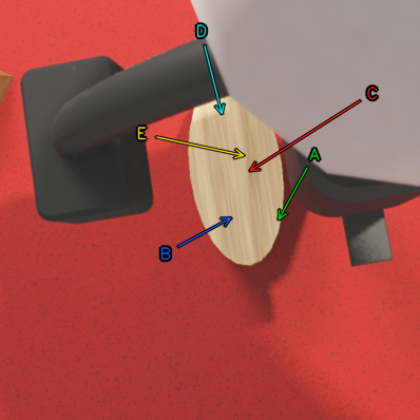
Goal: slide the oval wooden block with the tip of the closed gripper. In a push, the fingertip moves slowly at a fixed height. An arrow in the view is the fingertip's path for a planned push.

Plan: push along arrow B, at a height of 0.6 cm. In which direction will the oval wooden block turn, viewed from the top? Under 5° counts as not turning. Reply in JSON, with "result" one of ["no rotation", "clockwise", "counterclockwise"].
{"result": "counterclockwise"}
